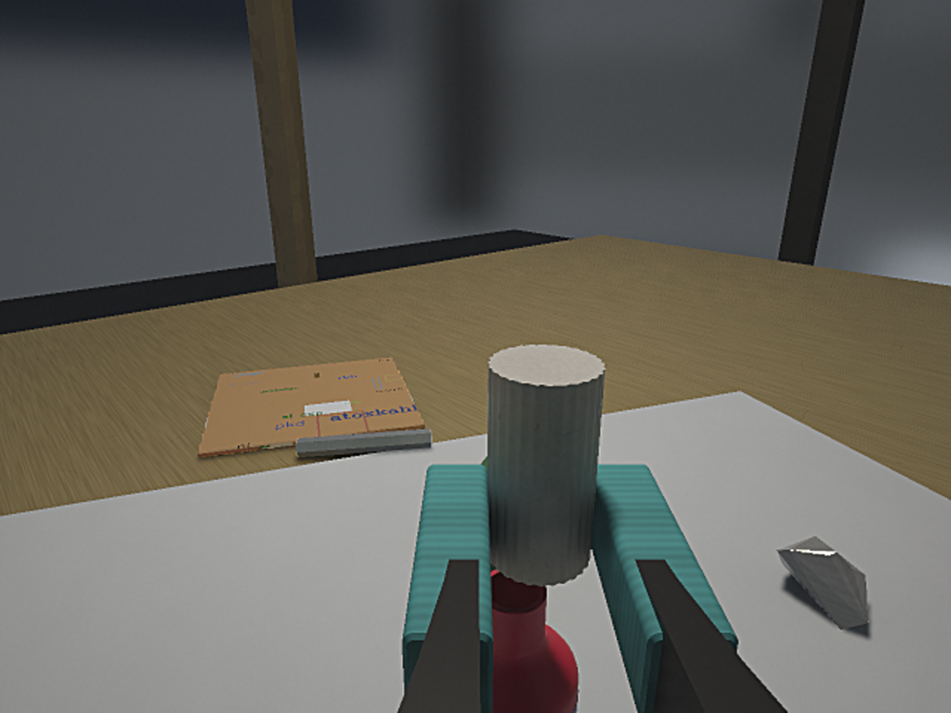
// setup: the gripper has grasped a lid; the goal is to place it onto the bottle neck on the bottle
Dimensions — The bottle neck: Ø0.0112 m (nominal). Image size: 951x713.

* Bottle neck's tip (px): (513, 588)
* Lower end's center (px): (538, 550)
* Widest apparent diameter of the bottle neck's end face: 67 px
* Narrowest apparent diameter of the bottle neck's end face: 47 px
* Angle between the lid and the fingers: 90°
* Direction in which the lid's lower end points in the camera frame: [0.00, 0.94, 0.34]
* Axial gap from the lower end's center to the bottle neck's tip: 8.7 mm
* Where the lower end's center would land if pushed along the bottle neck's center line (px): (536, 594)
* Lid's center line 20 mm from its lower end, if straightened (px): (542, 437)
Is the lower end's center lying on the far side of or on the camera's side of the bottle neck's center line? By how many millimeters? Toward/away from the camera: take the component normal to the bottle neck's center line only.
Camera's side, 1.0 mm
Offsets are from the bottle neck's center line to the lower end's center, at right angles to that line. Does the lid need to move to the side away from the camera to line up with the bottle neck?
Yes
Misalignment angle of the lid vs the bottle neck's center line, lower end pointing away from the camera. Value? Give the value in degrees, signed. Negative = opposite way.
0
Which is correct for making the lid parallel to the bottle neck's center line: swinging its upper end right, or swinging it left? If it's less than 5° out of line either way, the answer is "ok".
ok
